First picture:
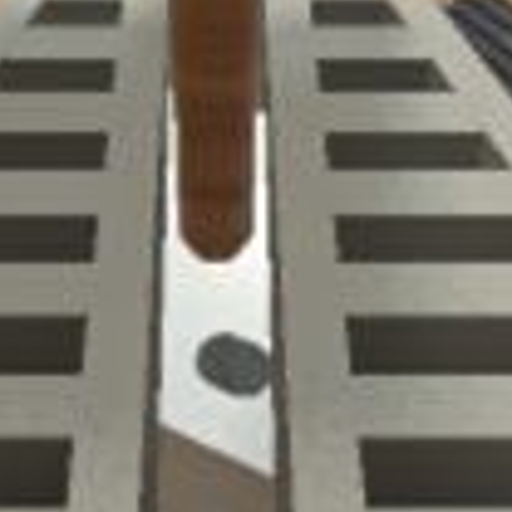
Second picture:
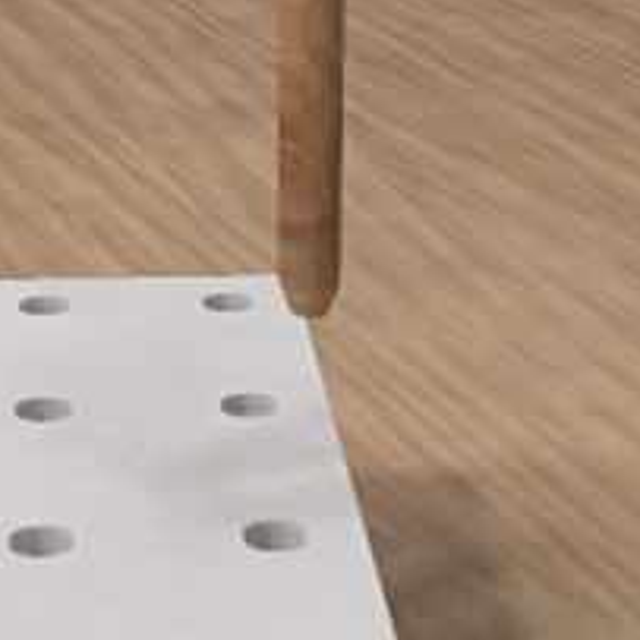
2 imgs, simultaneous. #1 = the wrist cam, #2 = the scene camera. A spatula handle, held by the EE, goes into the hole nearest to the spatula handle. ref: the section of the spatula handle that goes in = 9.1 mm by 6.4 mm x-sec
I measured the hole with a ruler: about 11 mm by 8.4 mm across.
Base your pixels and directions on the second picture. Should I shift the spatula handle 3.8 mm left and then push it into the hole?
Not yet. Turn the spatula handle 25° clockwise, as seen from its top. Then make that move, and push it straight in.
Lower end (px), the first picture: (216, 250)
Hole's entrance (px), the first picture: (234, 364)
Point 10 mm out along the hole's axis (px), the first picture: (234, 320)
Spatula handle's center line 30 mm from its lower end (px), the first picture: (216, 70)
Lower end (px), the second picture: (308, 312)
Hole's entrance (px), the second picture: (275, 536)
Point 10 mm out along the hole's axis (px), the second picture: (276, 461)
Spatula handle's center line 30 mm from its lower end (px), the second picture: (310, 62)
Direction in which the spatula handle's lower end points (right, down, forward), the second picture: [0.00, 0.91, 0.42]
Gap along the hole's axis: 29.1 mm
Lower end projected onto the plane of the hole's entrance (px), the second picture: (305, 536)
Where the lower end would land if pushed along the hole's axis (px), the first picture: (219, 387)
